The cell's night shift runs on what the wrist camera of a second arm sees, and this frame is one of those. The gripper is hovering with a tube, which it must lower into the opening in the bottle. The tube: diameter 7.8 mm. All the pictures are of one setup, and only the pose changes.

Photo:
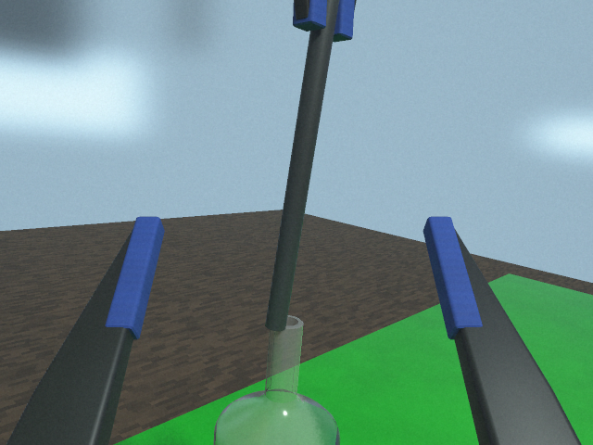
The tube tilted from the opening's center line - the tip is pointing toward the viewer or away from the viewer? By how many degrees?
Away, 1°
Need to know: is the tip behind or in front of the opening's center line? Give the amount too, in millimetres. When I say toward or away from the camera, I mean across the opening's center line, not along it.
In front, 6.8 mm
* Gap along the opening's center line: 0.4 mm

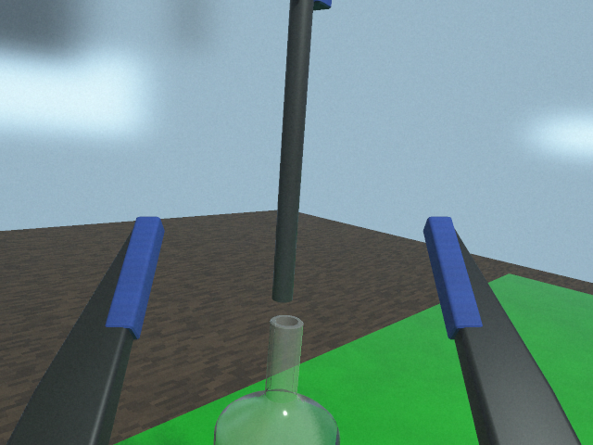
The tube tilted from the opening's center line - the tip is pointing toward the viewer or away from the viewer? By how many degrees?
Away, 1°
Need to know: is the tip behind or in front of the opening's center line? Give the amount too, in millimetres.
In front, 3.5 mm
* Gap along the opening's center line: 10.3 mm

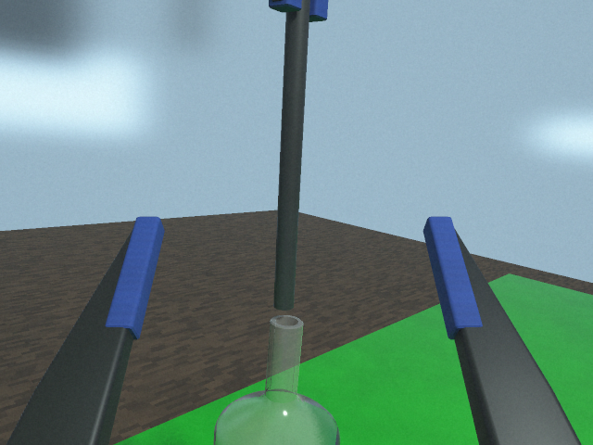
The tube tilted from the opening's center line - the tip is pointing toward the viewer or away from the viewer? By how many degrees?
Away, 3°
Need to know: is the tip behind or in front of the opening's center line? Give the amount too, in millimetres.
In front, 0.1 mm
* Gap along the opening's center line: 6.0 mm

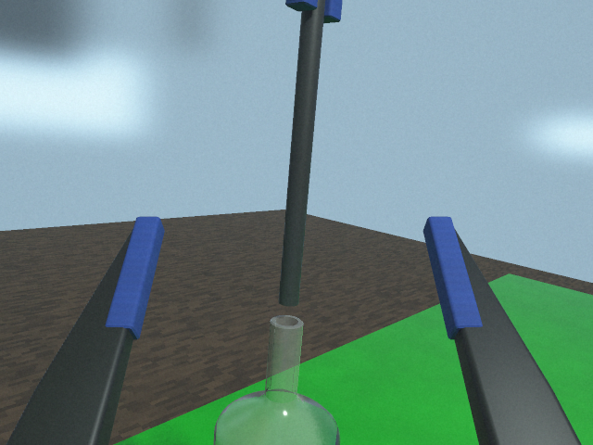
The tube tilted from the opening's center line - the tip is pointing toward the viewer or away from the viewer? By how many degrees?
0°
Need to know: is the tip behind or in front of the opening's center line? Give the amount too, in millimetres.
0.0 mm
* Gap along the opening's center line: 7.6 mm

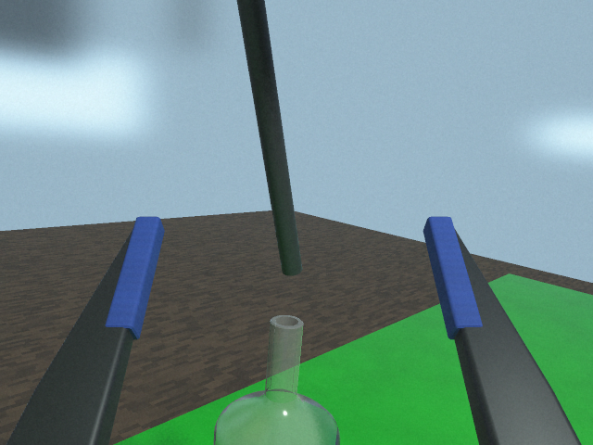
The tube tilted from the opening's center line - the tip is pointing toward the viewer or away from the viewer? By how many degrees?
Away, 18°
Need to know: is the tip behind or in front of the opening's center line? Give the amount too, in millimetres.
Behind, 0.1 mm
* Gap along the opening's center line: 20.7 mm

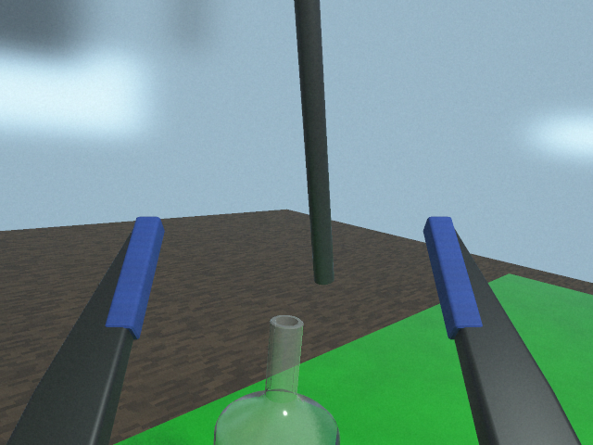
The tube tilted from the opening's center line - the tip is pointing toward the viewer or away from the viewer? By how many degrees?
Away, 13°
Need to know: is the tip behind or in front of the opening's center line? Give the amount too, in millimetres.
Behind, 4.0 mm
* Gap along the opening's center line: 16.9 mm
